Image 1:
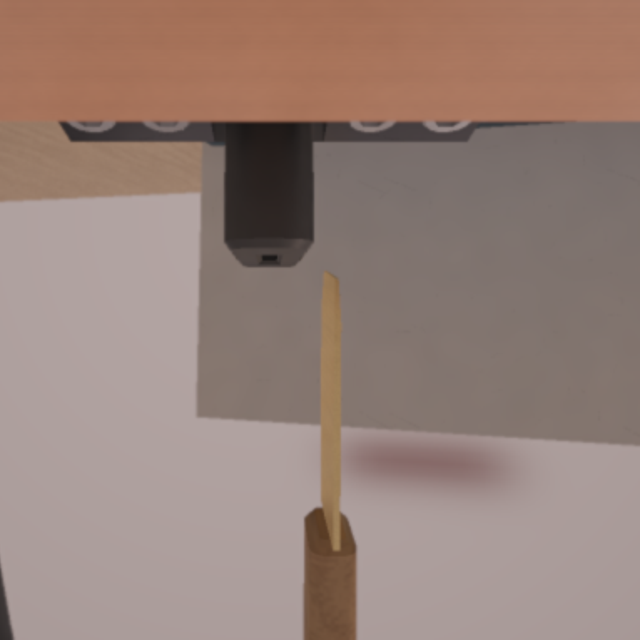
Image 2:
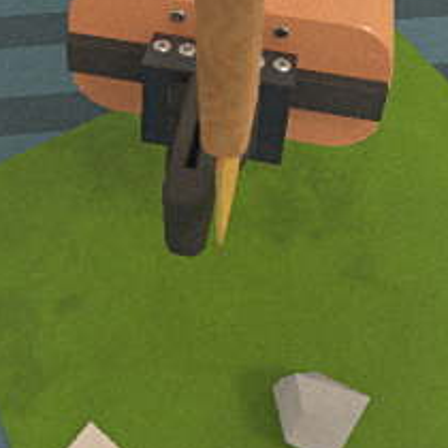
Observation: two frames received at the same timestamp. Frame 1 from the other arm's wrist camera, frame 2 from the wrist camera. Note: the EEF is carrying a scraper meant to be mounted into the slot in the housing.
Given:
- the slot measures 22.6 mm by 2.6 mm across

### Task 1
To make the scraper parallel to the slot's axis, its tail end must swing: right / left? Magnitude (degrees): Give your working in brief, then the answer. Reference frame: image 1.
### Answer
Leading end at (330, 274)
50 mm back along its center line: (329, 530)
If it were straight, that would be at (334, 544)
The difference has a component of 3.4 px left
At about 5.26 px/mm, that's 3.4 / 5.26 = 0.6 mm
Its tail end leans asin(0.6 / 50) = 1° that way, so its leading end points right
Final answer: right, 1°
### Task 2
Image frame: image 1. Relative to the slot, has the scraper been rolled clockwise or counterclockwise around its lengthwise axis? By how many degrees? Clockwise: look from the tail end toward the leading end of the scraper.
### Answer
clockwise, 1°
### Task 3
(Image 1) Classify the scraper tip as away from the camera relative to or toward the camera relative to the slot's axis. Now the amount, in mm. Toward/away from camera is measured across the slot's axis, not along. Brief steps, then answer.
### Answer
Image 1: leading end at (330, 274), slot at (269, 260)
Image 2: leading end at (228, 210), slot at (198, 130)
Let g be the gap along the axis, d the offset away from image 1's camera, and s the offset to the right in image 1
s ≈ 10.8 mm
In image 1 it looks 2.8 mm out along the axis: 1.0 g + 0.07 d = 2.8
In image 2 it looks -19.6 mm out along the axis: 0.55 g - 0.83 d - 0.11 s = -19.6
Solving: g = 1.2 mm, d = 23.0 mm
Final answer: away, 23.0 mm
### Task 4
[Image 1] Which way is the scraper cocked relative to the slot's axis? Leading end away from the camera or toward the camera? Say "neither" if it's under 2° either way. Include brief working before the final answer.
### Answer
If it were straight, the scraper would be seen about 87° from end-on
It's seen about 94° from end-on
Its tail end leans 94 - 87 = 7° away from the camera, so its leading end points toward the camera
Final answer: toward
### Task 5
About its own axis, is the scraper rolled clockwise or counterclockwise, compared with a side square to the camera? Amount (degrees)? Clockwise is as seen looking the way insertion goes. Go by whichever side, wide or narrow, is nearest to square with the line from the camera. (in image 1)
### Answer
clockwise, 7°
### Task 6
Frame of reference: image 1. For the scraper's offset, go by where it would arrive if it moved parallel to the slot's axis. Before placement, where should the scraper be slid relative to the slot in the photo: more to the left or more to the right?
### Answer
It should be slid more to the left.
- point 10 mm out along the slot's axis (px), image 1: (269, 322)
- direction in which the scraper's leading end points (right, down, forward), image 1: [0.01, -1.00, 0.01]
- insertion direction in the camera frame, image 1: [0.00, -0.99, 0.13]
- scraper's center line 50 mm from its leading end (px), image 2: (230, 117)
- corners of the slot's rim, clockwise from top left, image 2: (202, 96), (211, 97), (195, 167), (185, 165)
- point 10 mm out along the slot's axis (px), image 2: (198, 109)
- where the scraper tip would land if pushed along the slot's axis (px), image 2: (228, 212)
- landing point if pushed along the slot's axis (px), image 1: (330, 267)
